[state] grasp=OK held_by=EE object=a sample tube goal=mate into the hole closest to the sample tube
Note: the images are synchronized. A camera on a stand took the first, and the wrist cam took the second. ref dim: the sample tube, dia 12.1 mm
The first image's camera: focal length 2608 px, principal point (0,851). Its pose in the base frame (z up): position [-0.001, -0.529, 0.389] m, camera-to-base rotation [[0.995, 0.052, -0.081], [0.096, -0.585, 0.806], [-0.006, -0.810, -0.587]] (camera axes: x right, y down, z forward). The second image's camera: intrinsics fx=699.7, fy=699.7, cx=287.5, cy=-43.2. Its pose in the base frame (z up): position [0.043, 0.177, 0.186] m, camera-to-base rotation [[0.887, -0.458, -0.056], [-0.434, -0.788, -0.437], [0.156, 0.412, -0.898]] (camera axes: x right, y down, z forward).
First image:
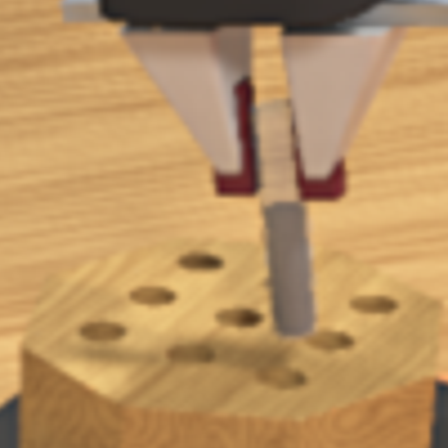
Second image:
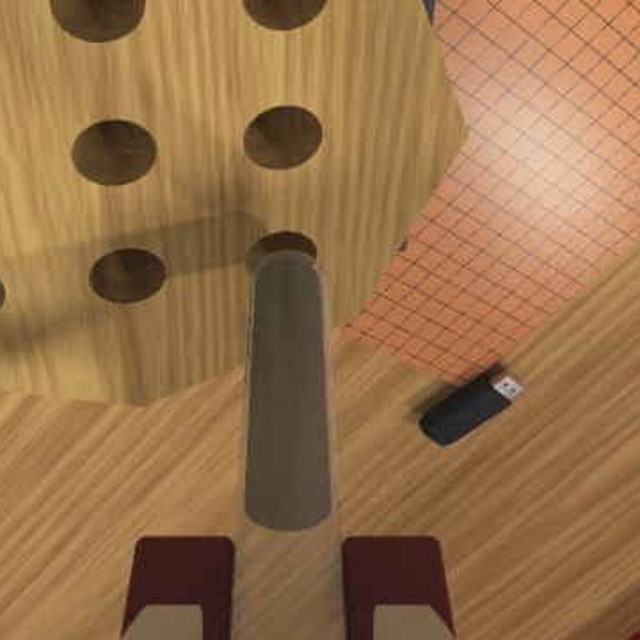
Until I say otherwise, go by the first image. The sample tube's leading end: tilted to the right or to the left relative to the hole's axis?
right
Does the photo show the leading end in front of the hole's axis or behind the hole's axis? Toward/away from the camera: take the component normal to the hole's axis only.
behind
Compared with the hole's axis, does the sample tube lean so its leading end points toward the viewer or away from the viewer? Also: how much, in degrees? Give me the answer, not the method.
toward, 3 degrees
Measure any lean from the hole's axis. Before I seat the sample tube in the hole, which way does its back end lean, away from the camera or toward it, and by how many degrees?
Away from the camera, by 3 degrees.
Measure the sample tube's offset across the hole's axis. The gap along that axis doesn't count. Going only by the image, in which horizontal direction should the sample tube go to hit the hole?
Leftward
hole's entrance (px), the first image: (281,378)
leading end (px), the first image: (295,332)
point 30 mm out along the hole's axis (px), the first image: (288,267)
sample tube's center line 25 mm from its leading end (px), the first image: (287,237)
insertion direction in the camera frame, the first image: [0.01, 0.81, 0.59]
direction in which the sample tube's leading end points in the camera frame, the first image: [0.14, 0.84, 0.52]
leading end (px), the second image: (287,274)
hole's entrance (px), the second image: (281,258)
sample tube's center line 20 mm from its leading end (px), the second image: (287,399)
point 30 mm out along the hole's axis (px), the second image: (313,433)
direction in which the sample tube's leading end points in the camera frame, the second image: [0.00, -0.42, 0.91]
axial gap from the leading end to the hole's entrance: 10 mm
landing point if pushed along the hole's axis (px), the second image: (279,228)
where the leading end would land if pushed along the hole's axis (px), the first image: (293,367)
